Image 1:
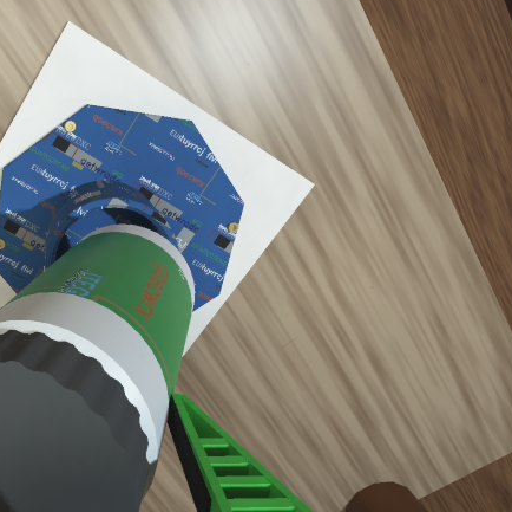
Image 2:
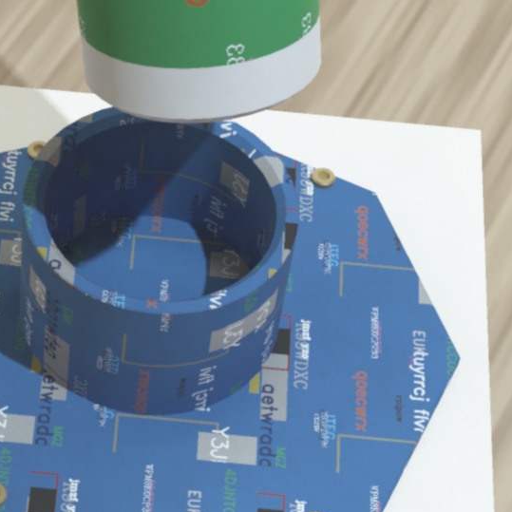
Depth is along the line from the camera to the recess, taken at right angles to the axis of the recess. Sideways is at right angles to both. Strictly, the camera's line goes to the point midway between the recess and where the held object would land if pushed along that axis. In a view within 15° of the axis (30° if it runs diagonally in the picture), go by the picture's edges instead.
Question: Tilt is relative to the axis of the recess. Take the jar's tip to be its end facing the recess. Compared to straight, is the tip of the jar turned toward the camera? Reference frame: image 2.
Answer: Yes

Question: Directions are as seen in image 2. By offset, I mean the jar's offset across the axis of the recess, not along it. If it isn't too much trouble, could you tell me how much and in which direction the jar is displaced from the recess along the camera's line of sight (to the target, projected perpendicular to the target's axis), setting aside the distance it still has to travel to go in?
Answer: 3.4 mm away from the camera

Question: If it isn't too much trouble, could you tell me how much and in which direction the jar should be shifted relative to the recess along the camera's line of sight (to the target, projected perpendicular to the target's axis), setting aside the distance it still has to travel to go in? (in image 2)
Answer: 3.4 mm toward the camera

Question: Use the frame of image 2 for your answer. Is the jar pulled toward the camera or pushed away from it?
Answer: pushed

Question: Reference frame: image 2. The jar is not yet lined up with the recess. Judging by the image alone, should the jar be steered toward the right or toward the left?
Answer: Toward the left

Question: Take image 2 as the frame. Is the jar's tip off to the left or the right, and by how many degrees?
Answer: The right, 9°

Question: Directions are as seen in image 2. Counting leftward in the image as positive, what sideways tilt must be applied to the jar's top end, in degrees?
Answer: -9°
